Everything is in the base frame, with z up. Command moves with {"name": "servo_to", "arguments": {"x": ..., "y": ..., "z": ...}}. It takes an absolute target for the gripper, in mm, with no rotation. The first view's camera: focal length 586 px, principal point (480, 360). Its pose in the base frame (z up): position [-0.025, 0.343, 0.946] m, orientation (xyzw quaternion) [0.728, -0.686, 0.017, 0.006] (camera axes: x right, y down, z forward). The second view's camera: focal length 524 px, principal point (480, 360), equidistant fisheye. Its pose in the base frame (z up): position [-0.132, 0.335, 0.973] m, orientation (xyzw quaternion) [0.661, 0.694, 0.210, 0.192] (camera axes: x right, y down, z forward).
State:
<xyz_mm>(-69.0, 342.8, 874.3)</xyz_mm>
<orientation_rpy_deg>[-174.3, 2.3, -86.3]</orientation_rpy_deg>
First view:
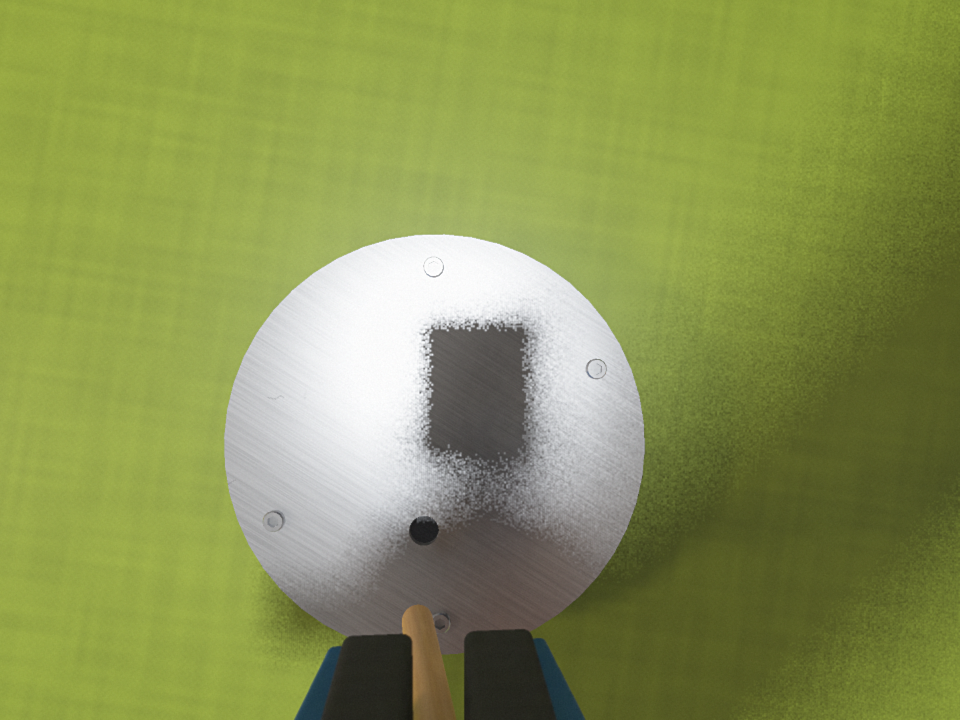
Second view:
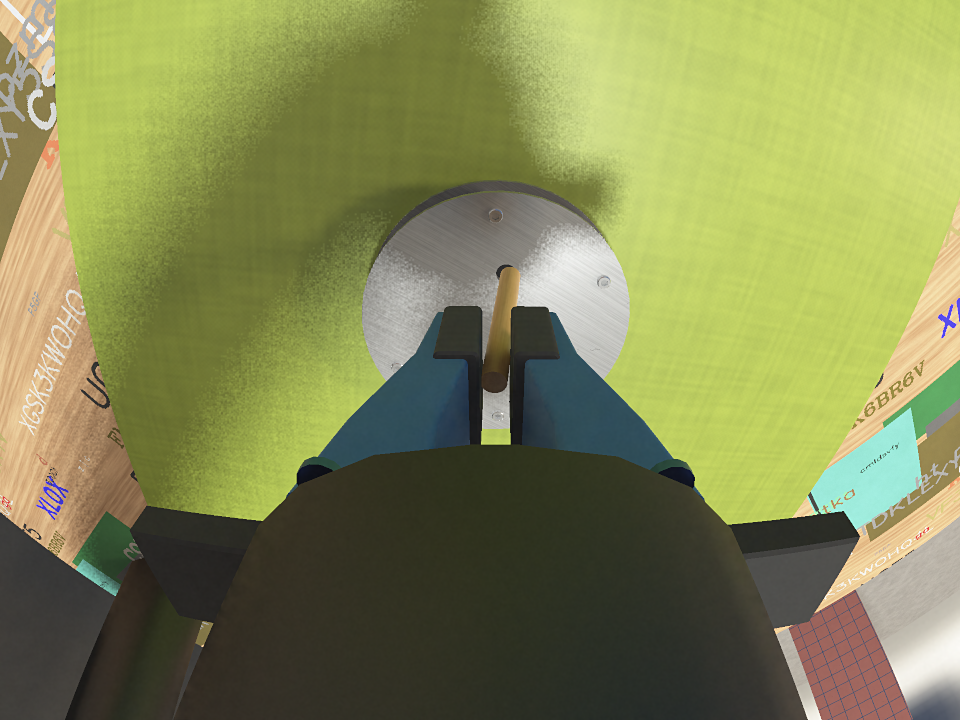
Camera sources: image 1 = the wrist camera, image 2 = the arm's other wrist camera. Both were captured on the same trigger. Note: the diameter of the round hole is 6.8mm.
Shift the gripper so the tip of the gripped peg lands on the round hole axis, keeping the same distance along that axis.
{"name": "servo_to", "arguments": {"x": -59.1, "y": 343.7, "z": 874.3}}
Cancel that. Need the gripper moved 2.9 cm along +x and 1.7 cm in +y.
{"name": "servo_to", "arguments": {"x": -40.0, "y": 359.8, "z": 874.3}}
